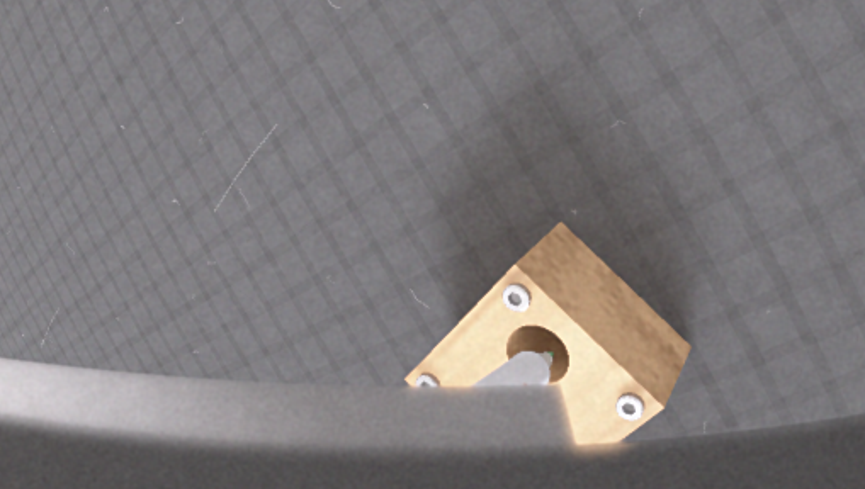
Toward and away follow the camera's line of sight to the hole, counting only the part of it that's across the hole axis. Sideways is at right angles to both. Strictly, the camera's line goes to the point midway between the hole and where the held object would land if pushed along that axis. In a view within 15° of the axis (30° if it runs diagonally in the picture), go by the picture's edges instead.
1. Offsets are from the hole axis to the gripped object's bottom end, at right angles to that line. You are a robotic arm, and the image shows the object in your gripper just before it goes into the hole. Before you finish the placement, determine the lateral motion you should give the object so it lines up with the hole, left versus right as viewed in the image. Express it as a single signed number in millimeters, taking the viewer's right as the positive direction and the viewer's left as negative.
-2.4 mm
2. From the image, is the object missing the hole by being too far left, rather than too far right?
No
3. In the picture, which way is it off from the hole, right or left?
right
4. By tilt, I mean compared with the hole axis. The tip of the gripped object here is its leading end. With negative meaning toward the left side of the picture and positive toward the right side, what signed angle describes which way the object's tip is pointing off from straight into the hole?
+7°
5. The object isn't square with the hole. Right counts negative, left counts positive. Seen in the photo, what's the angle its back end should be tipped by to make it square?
-7°
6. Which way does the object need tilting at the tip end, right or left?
Left
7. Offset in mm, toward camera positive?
9.4 mm
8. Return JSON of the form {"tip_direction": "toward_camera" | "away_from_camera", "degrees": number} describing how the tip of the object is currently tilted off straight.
{"tip_direction": "away_from_camera", "degrees": 9}
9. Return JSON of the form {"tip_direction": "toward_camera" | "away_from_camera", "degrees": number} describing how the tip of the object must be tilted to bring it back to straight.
{"tip_direction": "toward_camera", "degrees": 9}
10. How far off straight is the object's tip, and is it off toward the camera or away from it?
9°, away from the camera
